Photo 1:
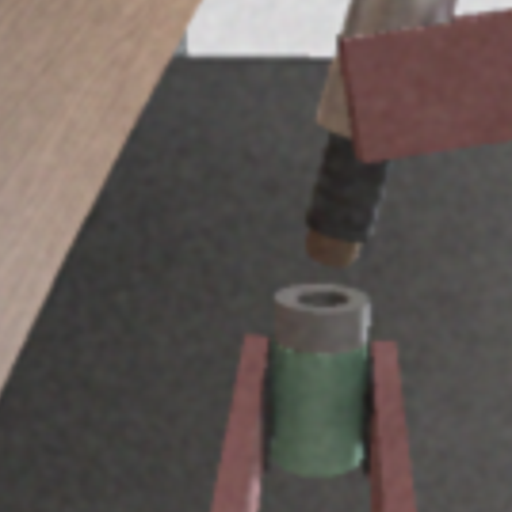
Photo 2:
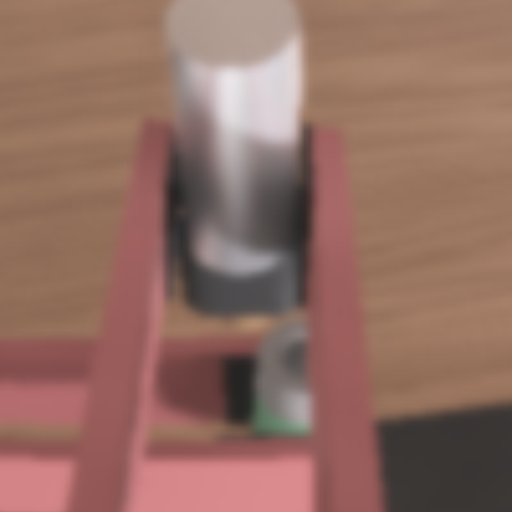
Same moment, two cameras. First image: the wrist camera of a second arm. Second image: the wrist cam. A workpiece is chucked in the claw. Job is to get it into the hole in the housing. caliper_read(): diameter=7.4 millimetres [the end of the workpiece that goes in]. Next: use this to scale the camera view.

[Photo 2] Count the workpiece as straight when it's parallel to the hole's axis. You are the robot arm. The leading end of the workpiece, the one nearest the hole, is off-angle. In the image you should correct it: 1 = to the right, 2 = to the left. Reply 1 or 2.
2
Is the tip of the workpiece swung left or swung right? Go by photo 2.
It's swung right.
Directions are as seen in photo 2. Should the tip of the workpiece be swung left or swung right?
It should be swung left.
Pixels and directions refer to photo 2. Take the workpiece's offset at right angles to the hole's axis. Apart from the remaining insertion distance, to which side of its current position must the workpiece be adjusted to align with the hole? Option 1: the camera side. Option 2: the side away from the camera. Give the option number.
2
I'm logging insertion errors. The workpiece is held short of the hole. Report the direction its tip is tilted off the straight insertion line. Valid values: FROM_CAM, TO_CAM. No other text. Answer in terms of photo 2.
FROM_CAM
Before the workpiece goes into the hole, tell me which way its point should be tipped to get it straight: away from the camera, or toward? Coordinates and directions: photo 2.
Toward
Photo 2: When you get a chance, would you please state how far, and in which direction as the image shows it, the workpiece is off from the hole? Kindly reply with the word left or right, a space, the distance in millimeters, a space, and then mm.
left 9.4 mm
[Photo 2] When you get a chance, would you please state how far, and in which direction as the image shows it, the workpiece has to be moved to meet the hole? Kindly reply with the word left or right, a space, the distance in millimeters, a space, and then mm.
right 9.4 mm
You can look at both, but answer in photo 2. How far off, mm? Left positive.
9.4 mm
